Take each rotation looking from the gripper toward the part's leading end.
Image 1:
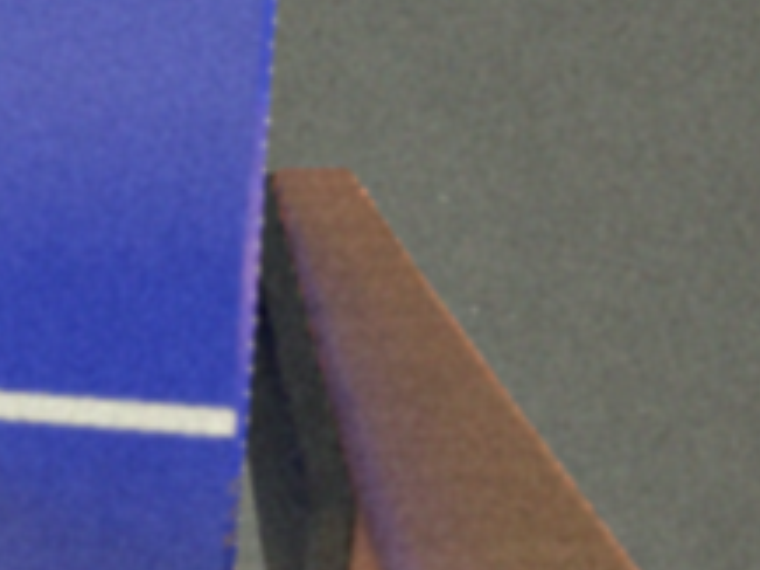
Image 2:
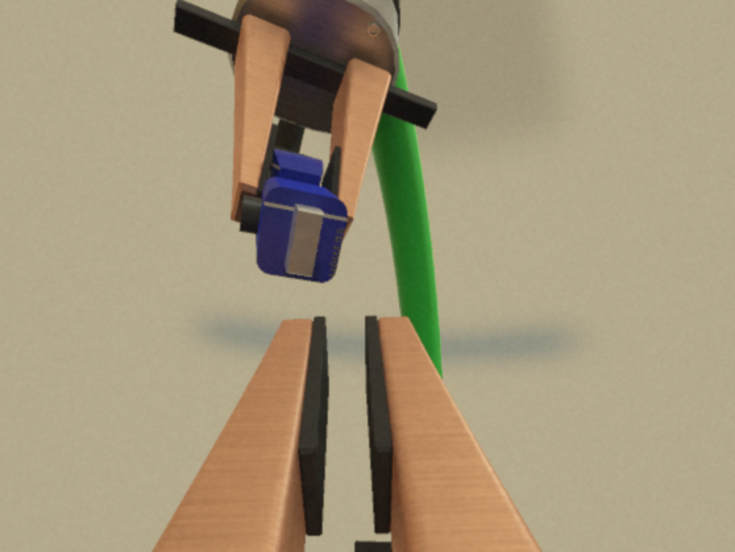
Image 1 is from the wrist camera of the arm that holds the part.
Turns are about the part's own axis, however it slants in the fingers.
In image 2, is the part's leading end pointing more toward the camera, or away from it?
Toward
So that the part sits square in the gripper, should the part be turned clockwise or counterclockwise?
Counterclockwise
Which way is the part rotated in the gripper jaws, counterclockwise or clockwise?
Clockwise
